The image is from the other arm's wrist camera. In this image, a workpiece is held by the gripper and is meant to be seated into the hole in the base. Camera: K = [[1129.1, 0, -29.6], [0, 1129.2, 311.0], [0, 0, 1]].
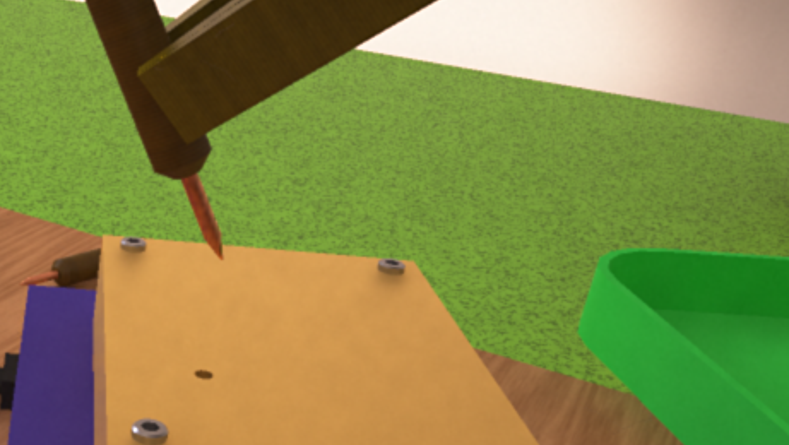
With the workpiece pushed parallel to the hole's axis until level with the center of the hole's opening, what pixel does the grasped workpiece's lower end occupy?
(204, 370)
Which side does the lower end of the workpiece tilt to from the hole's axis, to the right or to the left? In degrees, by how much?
28 degrees right
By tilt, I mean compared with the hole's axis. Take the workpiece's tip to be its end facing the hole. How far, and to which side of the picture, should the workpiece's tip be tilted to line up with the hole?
28° to the left
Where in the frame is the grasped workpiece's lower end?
(222, 259)
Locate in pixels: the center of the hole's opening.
(203, 374)
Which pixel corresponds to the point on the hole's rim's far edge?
(204, 370)
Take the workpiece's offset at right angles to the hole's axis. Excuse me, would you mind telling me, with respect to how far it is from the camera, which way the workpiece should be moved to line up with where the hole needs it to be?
Nearer the camera
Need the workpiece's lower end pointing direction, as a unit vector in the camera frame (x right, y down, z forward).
[0.41, 0.87, 0.28]
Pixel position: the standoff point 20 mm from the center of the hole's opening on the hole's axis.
(224, 246)
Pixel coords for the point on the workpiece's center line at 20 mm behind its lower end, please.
(170, 128)
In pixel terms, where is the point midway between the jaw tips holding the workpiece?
(162, 93)
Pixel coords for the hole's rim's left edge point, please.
(194, 373)
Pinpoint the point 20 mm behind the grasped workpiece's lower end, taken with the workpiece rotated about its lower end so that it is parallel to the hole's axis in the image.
(244, 119)
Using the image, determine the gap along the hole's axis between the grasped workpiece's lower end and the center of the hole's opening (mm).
17.5
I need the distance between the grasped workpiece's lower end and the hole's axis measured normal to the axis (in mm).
1.4
